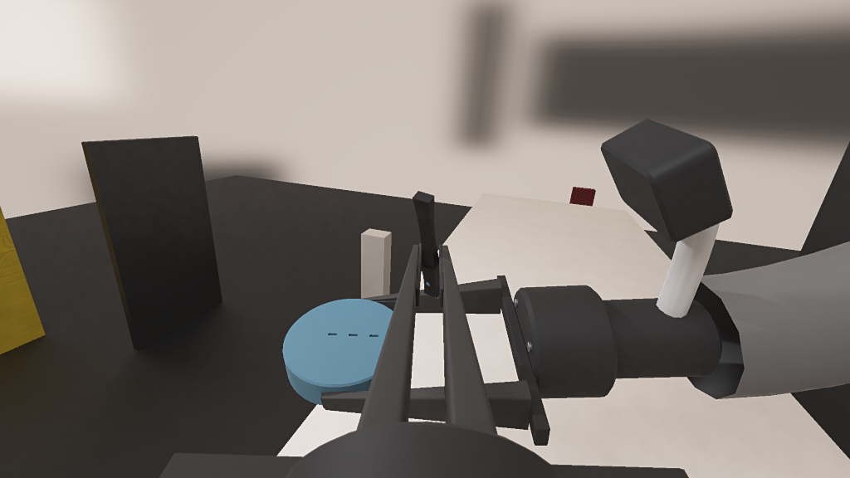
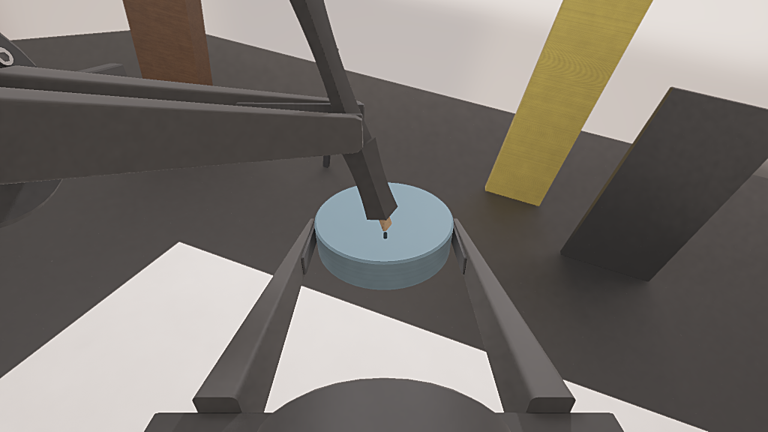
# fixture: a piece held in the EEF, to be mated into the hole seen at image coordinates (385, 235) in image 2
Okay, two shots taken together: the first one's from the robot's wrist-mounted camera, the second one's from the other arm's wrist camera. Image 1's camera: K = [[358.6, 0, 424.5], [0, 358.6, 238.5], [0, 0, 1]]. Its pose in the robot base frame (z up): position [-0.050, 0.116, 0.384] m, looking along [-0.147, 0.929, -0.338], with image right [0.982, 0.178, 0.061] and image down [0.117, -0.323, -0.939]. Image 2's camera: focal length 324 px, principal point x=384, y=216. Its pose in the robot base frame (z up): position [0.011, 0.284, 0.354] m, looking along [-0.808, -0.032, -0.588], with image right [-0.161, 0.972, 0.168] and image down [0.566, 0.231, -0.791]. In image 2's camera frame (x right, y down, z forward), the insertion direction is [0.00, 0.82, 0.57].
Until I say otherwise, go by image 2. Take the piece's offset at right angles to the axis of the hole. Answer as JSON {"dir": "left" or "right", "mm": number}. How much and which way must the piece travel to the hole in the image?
{"dir": "left", "mm": 0.8}
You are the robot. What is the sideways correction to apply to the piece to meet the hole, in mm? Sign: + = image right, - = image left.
-0.8 mm
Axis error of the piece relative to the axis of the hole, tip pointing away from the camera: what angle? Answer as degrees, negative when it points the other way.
-6
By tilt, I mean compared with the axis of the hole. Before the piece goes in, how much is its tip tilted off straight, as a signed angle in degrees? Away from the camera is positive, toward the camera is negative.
-6°
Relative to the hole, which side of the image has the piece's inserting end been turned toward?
Right
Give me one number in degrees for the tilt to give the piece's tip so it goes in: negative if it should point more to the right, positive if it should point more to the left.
+17°
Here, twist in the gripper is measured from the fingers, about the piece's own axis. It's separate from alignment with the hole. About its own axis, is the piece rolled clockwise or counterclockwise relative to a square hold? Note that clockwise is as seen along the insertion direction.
clockwise
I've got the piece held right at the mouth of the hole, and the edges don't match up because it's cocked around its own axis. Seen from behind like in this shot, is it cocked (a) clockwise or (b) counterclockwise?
a
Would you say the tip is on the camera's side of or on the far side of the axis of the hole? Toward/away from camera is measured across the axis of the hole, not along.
camera's side
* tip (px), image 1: x=434, y=296
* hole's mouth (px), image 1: x=373, y=335
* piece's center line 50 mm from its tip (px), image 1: x=427, y=229
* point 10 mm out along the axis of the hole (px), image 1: x=373, y=322
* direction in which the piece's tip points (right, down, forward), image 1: [0.08, 0.69, 0.72]
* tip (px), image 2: x=387, y=227
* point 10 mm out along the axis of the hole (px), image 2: x=385, y=217
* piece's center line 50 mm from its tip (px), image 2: x=328, y=59
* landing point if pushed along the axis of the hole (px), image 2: x=387, y=291
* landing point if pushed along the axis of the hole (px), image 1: x=432, y=337
